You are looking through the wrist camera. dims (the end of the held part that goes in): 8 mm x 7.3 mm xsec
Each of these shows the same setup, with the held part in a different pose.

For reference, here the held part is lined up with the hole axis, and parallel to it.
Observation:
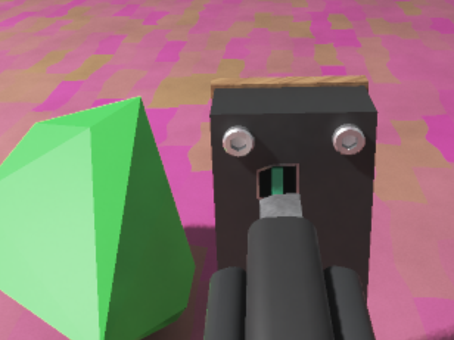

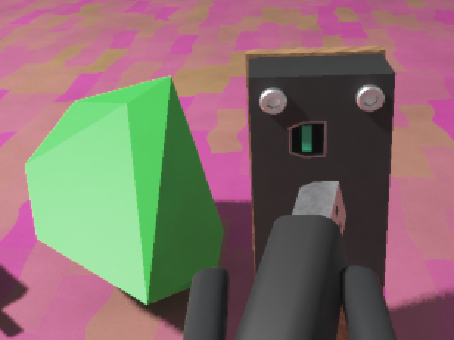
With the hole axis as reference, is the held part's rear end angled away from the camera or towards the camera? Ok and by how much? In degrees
7° away

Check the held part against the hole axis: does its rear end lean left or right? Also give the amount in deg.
17° left

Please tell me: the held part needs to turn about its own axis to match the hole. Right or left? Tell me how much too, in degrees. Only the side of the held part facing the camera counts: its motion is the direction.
11° right

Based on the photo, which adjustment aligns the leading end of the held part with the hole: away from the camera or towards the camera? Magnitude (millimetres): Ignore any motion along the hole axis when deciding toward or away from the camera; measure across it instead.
2 mm away

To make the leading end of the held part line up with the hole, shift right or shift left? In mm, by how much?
1 mm left

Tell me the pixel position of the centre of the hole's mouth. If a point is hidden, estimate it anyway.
[307, 139]

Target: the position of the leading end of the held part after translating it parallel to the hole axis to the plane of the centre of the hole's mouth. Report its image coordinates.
[309, 131]

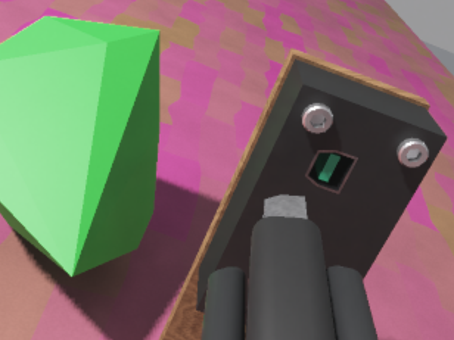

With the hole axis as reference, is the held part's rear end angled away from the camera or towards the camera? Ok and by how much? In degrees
4° towards

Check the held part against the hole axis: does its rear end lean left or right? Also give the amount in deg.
3° left

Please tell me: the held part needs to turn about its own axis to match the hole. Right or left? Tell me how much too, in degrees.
19° right

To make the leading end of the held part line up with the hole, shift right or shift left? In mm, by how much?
11 mm right

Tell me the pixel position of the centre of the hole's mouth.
[329, 169]

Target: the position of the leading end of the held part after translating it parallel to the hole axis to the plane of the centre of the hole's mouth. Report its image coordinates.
[277, 173]

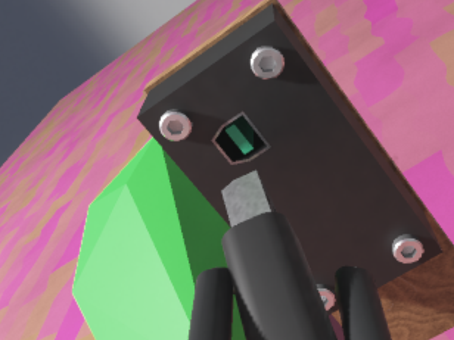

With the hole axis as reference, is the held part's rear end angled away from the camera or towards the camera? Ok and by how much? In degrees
15° away

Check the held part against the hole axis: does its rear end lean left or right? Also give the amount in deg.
14° right

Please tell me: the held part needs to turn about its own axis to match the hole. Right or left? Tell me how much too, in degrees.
13° left

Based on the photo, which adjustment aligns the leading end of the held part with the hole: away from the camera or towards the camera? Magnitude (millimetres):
5 mm towards

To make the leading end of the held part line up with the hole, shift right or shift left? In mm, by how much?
2 mm left

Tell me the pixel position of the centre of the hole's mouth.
[239, 141]

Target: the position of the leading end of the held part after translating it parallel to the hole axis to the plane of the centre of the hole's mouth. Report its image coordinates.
[246, 165]

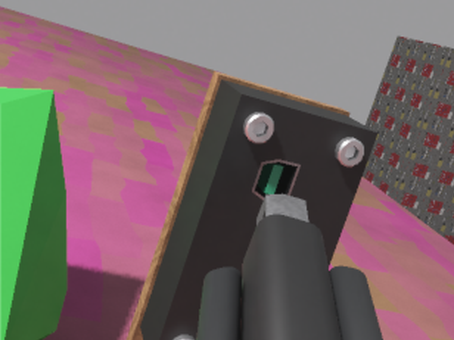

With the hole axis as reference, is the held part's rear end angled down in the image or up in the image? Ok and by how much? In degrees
7° down

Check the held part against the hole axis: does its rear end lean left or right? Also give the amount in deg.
18° left

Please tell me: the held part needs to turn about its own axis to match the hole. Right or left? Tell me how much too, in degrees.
3° right

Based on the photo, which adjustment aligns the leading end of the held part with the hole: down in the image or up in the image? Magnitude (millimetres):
1 mm up

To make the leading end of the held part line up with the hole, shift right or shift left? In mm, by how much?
4 mm right

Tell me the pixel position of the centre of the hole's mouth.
[275, 181]

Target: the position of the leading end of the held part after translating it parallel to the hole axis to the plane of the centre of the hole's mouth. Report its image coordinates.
[258, 188]

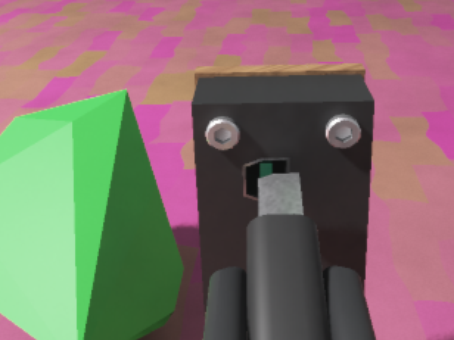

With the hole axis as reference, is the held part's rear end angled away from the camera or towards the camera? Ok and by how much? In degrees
16° away

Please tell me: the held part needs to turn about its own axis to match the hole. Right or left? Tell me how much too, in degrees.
0°

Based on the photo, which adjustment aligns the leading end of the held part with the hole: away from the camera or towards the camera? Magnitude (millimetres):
0 mm

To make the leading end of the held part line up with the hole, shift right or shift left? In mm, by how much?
2 mm left

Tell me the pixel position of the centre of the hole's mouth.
[266, 180]

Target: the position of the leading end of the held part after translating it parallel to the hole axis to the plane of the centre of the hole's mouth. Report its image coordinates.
[277, 180]

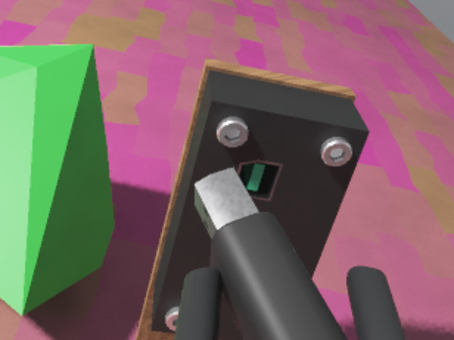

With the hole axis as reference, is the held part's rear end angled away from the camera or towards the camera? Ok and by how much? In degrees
20° away

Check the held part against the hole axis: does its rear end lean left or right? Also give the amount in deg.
18° right

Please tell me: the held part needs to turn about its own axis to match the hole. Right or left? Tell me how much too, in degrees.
16° right

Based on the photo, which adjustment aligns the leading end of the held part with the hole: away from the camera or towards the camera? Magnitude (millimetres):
9 mm away

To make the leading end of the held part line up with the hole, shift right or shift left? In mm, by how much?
8 mm right

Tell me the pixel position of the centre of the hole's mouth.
[256, 179]

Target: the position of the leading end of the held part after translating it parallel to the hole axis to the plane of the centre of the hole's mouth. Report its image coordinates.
[210, 147]
